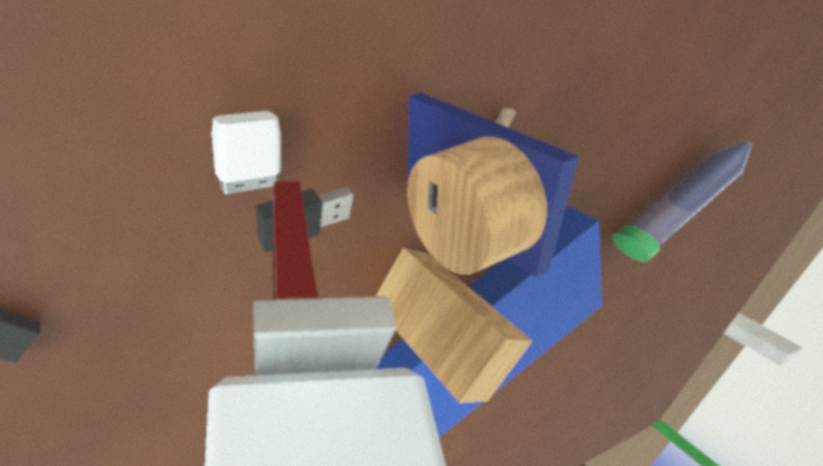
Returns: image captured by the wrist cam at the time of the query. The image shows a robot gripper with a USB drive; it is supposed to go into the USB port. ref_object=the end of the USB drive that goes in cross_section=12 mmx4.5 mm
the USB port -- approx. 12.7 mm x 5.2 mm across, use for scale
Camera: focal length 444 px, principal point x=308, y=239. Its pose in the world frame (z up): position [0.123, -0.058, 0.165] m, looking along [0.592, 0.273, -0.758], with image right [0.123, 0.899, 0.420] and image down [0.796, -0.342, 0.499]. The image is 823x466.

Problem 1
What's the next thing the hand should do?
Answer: Swing the USB drive's back end 2.4° toward the bottom of the picture, pivoting on its tip. Roll it 17.8° counterclockwise, as seen from its back end. Shift the USB drive 9.2 mm toward the bottom of the picture and 4.5 mm to the far side. Then slide it straight in.
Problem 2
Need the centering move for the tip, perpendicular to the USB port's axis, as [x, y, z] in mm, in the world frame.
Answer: [10.0, 0.0, 1.9]
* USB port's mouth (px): x=433, y=197
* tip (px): x=348, y=202
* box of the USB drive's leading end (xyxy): [343, 185, 353, 218]
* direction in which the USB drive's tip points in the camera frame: [0.91, -0.30, 0.29]
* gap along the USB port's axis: 34.3 mm
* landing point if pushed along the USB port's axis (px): x=430, y=172
